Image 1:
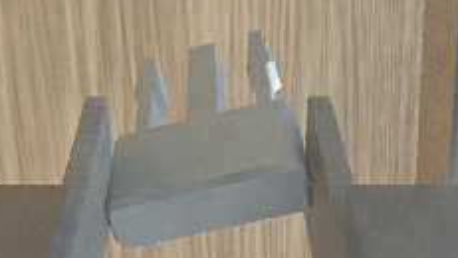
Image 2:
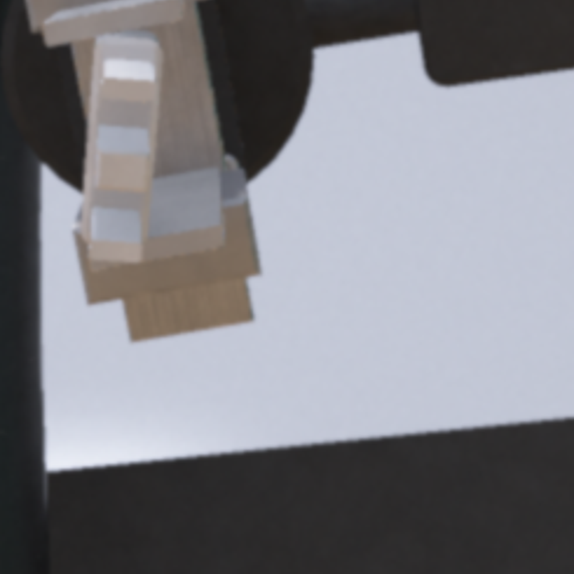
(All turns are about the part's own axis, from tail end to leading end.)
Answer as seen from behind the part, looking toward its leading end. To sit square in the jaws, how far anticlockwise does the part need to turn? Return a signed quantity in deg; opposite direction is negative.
-15.4
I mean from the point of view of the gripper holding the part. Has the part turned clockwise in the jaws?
No
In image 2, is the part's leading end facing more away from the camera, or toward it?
Toward
